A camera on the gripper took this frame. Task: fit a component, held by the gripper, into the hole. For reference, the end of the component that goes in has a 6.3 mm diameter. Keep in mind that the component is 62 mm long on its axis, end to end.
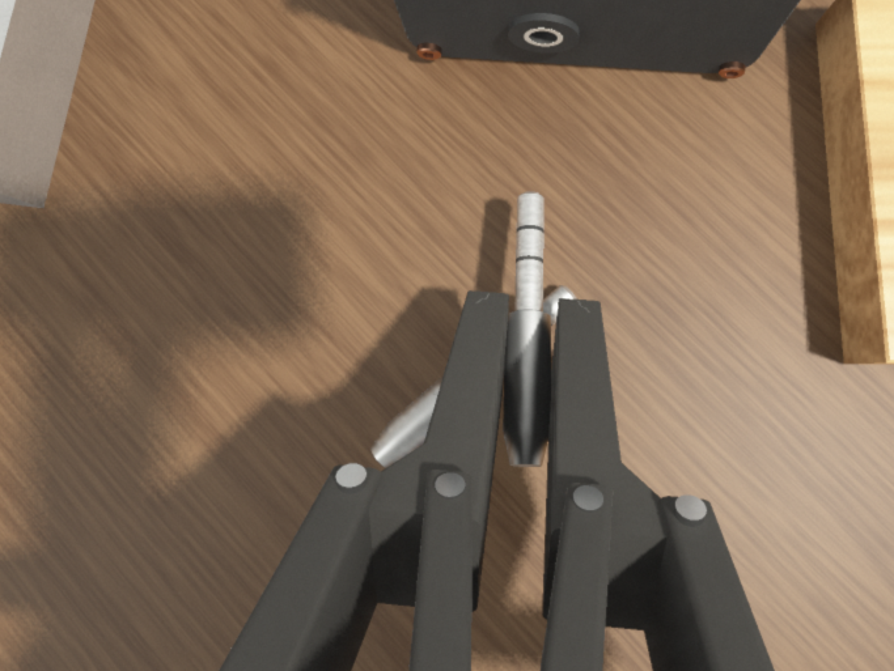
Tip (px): (530, 195)
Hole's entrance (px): (543, 37)
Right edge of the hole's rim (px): (557, 38)
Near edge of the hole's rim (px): (543, 30)
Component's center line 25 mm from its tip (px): (528, 295)
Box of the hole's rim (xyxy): [529, 30, 557, 43]
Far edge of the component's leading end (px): (530, 199)
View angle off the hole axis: 63.9°
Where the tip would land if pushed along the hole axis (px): (542, 42)
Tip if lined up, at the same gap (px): (531, 192)
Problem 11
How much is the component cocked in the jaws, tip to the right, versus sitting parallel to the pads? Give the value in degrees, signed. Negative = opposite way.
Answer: -3.3
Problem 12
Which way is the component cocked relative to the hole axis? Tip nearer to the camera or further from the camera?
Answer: Further
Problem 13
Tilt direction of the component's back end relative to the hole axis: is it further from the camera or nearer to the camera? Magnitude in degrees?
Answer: 11.4° nearer
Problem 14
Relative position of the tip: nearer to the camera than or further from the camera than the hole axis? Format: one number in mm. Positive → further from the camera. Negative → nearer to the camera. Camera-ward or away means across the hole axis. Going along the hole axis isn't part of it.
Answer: 3
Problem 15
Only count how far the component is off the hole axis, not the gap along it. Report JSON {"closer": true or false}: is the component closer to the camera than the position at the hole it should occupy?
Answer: {"closer": false}
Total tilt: 11.8°
